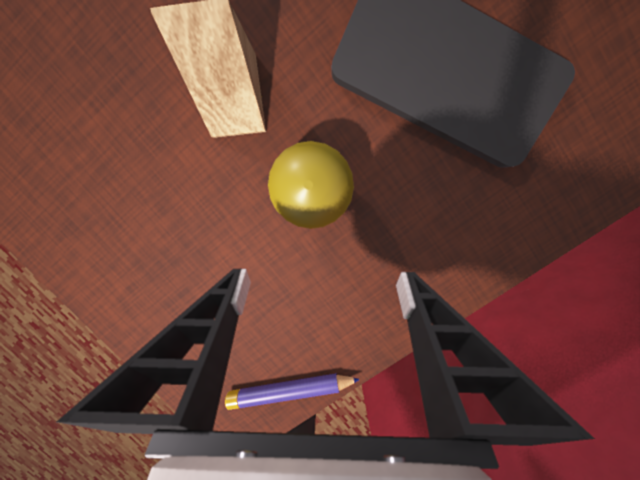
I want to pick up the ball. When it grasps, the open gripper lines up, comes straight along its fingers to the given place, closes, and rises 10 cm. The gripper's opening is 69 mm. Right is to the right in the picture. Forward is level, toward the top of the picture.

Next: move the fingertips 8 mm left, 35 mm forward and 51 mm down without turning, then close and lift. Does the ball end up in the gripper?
Yes

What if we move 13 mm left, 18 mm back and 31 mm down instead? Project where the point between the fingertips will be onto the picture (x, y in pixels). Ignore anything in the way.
(302, 287)

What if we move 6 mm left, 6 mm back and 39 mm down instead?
(314, 264)

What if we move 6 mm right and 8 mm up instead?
(337, 283)
